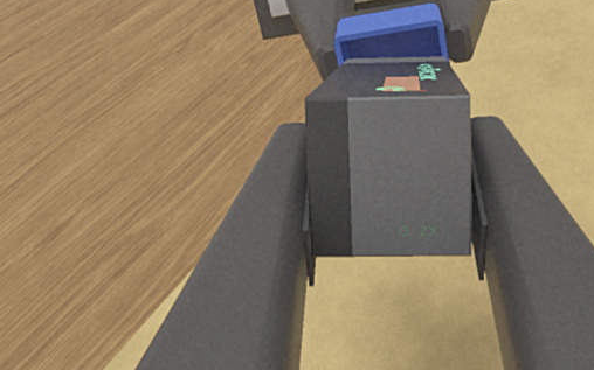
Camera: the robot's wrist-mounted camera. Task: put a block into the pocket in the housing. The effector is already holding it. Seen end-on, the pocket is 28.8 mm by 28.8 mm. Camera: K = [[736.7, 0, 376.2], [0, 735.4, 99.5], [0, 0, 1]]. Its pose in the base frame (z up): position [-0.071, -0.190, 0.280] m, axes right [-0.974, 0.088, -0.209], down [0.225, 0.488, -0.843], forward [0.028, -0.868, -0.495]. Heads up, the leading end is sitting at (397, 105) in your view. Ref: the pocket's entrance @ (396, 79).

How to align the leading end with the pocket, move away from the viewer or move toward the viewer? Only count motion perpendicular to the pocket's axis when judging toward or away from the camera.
Toward
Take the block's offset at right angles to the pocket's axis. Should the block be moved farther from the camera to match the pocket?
No
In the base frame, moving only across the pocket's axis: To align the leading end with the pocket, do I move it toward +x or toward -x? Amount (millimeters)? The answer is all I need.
-x, 0.4 mm
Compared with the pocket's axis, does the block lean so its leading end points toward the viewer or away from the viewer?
Away
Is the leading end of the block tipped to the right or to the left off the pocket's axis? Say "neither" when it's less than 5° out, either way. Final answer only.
neither
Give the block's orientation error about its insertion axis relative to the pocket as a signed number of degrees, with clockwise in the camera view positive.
8.3°
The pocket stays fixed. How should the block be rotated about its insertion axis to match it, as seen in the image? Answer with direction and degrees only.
counterclockwise 8.3 degrees
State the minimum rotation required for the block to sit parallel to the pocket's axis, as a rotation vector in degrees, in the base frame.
[-15, 1, -1]
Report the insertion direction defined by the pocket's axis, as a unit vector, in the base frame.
[-0.07, -0.99, -0.14]
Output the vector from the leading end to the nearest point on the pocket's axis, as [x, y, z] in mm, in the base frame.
[-0.4, -0.2, 1.9]
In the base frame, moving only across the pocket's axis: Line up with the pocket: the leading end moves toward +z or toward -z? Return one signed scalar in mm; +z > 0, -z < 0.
+1.9
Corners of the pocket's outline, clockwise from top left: (339, 41), (437, 25), (451, 115), (357, 130)
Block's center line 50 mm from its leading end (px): (393, 138)
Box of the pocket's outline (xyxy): [339, 25, 451, 130]
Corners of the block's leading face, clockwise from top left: (349, 60), (443, 58), (444, 150), (352, 151)
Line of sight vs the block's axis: 8.0°
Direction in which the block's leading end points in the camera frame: [0.04, -0.13, 0.99]
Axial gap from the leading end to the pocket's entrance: 15.2 mm
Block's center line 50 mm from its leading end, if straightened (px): (401, 195)
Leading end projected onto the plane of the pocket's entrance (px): (396, 85)
